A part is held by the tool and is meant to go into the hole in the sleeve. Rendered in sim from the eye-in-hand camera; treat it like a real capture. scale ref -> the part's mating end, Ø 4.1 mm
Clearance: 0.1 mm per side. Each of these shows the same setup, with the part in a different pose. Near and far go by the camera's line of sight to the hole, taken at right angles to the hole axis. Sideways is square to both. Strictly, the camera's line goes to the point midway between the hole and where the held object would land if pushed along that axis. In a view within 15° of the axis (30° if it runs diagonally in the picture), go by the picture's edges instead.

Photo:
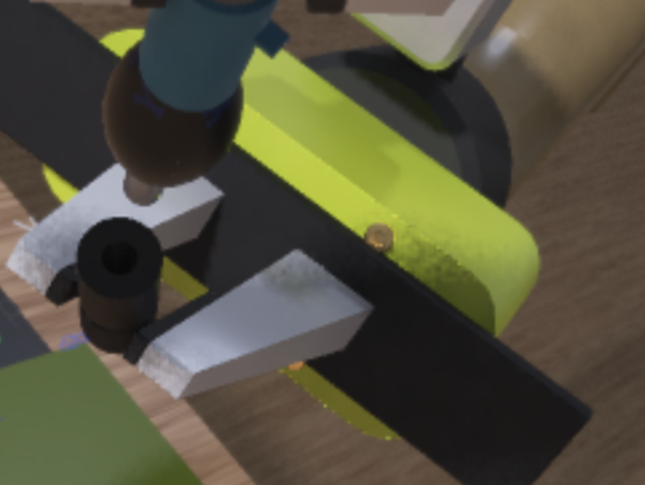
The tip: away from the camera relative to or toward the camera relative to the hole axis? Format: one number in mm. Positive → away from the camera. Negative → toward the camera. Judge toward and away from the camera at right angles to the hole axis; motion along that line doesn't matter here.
-2.5

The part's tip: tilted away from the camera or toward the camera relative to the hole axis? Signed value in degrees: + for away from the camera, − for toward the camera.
4.0

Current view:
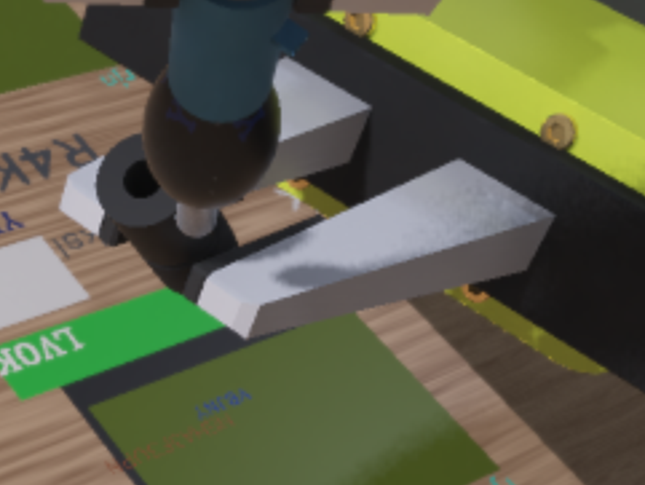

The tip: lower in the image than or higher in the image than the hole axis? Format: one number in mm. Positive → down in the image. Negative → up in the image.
6.0

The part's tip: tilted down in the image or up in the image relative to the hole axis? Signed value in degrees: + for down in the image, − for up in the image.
0.1

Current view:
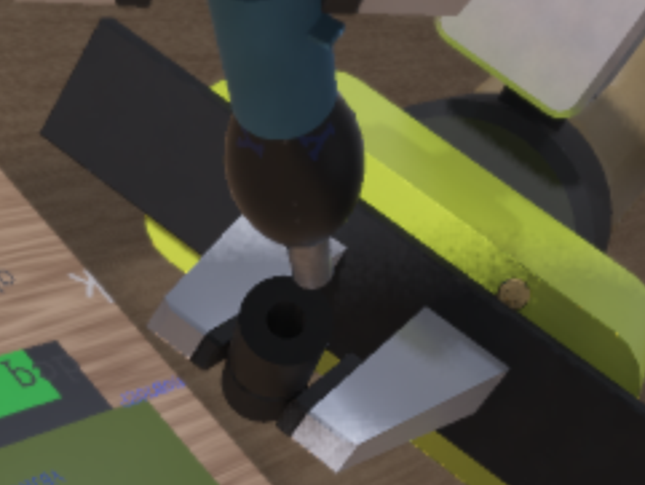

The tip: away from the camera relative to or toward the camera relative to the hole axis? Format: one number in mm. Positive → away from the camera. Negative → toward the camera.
-0.2

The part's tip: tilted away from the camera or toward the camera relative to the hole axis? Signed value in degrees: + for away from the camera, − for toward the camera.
-1.0

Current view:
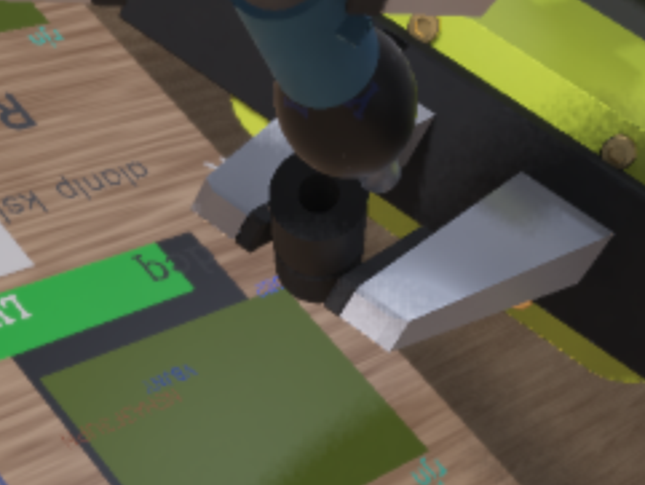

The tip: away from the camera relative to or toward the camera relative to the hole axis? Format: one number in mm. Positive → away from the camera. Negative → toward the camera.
-0.3

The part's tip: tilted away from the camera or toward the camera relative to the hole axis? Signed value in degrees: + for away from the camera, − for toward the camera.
3.9

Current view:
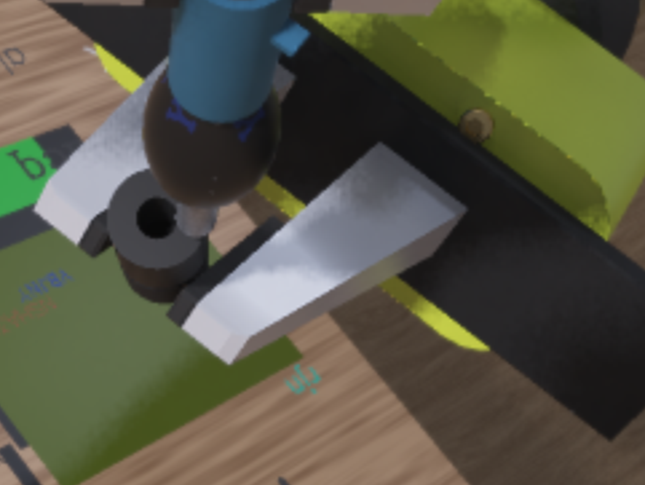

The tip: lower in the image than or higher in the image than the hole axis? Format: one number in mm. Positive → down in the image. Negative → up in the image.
1.1

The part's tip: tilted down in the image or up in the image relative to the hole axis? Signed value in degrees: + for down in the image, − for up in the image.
9.7

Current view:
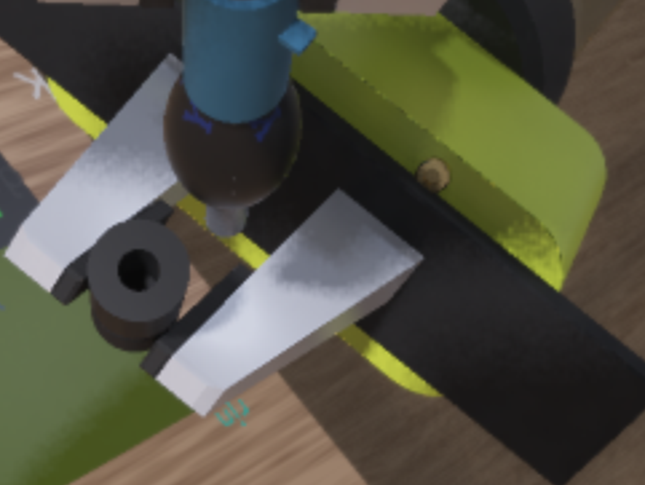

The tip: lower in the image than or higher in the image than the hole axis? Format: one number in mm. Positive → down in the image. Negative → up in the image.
-4.7

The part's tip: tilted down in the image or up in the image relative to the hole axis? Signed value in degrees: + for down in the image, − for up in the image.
9.1
